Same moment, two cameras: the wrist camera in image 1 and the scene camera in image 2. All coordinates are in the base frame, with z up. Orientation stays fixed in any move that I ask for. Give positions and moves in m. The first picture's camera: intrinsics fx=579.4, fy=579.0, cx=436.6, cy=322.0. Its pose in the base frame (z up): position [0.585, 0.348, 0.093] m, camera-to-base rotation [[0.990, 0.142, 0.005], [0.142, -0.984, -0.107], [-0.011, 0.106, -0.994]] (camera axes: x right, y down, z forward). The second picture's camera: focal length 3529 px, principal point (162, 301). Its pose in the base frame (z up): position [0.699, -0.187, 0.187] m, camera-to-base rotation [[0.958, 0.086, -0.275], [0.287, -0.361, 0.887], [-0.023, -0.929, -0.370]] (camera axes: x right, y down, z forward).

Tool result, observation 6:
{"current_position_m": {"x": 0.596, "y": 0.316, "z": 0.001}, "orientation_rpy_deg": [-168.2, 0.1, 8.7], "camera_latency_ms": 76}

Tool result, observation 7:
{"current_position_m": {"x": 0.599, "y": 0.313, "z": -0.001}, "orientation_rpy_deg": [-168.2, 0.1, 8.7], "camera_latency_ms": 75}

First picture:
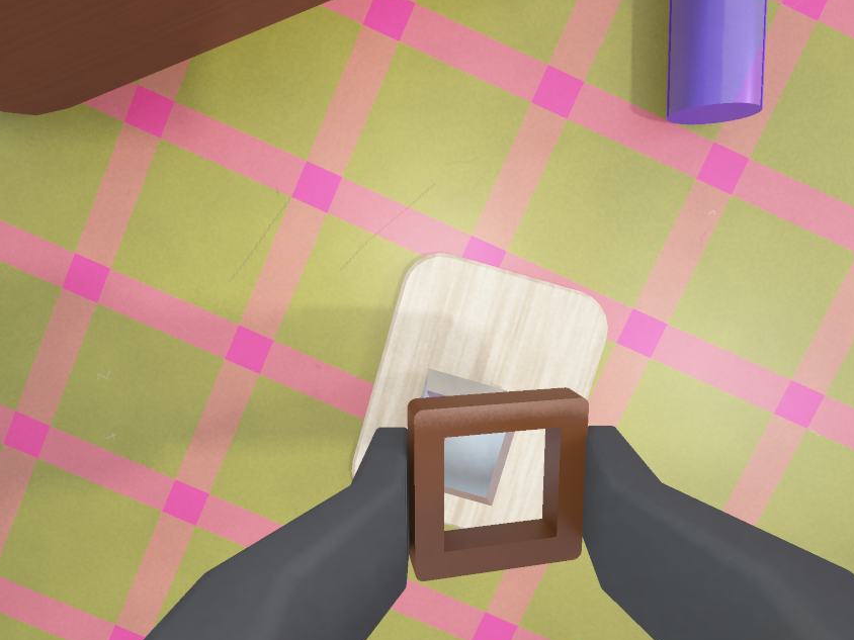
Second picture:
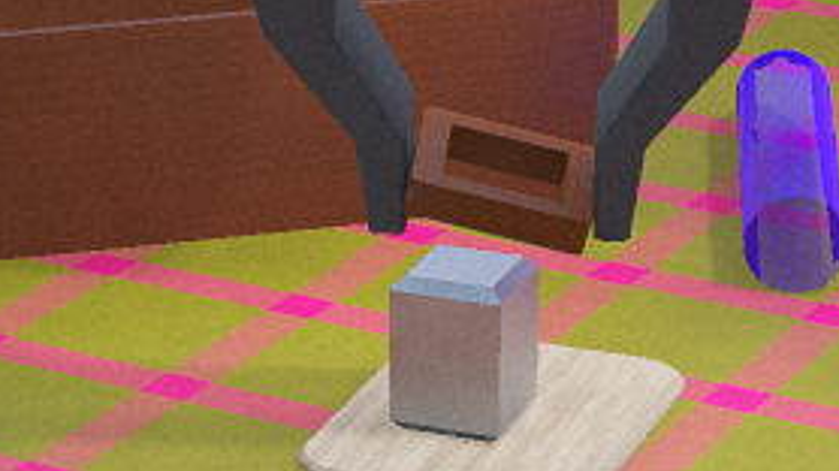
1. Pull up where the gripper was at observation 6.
{"x": 0.596, "y": 0.316, "z": 0.001}
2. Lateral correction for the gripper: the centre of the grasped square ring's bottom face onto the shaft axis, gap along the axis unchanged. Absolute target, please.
{"x": 0.594, "y": 0.312, "z": -0.001}
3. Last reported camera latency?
75 ms
